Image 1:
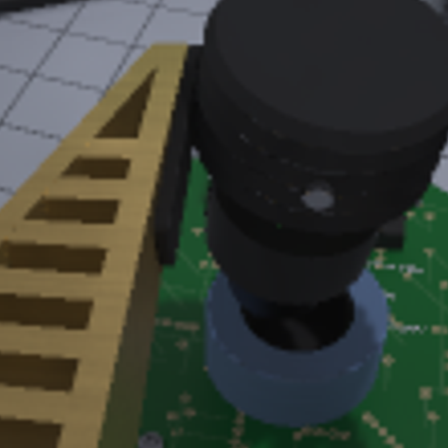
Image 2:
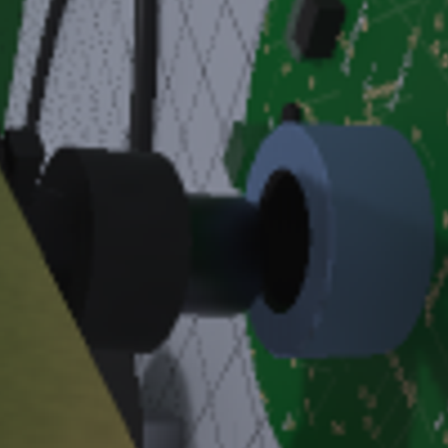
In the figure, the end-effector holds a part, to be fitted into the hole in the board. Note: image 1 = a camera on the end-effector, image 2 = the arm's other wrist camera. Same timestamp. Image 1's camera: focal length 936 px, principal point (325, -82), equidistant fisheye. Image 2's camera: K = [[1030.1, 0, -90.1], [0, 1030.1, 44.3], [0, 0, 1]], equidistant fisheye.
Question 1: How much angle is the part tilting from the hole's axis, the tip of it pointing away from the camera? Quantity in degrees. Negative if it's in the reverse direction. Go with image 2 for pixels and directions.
8
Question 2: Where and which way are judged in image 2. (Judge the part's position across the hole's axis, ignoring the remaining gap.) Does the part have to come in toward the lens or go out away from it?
in
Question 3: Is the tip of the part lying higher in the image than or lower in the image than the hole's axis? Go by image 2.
Lower
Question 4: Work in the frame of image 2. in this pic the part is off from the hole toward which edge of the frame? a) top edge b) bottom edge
b
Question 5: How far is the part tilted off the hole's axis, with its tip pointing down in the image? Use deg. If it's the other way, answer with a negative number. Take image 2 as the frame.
1
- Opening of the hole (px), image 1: (297, 306)
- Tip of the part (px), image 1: (275, 281)
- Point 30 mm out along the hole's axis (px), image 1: (313, 168)
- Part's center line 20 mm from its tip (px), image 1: (297, 201)
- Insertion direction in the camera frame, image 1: [-0.09, 0.88, 0.47]
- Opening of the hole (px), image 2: (280, 240)
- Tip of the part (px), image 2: (238, 256)
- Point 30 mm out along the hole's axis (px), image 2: (33, 237)
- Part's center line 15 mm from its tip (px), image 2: (125, 252)
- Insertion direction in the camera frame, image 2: [1.00, 0.05, 0.04]
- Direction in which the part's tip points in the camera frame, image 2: [0.98, 0.10, 0.16]
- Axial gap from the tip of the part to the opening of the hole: 3.9 mm
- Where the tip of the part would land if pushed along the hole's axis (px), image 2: (268, 256)
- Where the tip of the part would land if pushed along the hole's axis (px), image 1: (274, 296)
